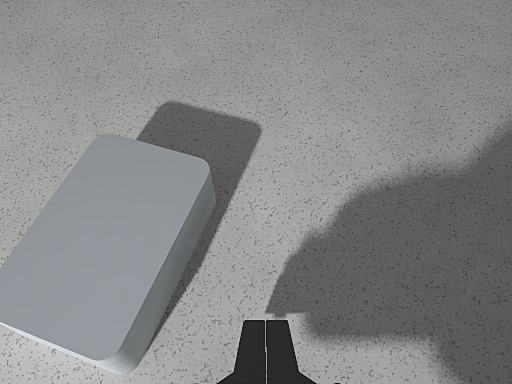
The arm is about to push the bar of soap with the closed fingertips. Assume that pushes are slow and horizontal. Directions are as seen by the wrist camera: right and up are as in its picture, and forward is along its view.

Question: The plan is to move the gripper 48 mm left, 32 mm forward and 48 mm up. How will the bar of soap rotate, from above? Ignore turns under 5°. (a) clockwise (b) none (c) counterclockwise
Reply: c
